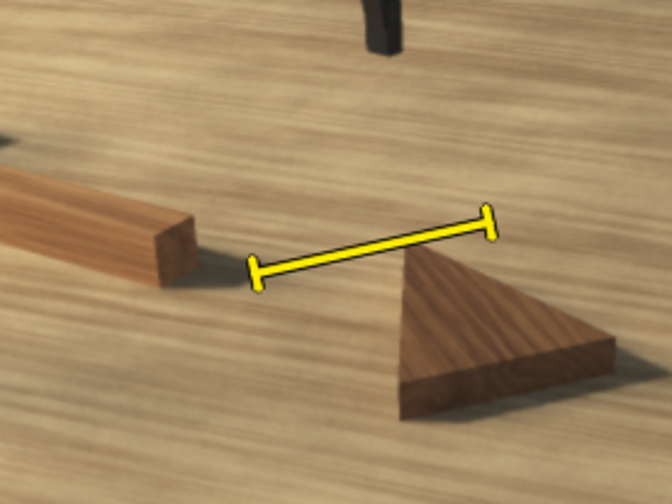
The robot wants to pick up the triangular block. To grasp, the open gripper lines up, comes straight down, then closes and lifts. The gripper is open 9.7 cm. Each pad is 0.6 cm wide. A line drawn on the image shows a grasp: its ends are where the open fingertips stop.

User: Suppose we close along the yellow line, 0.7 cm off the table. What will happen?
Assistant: The fingers miss it, and close on air.
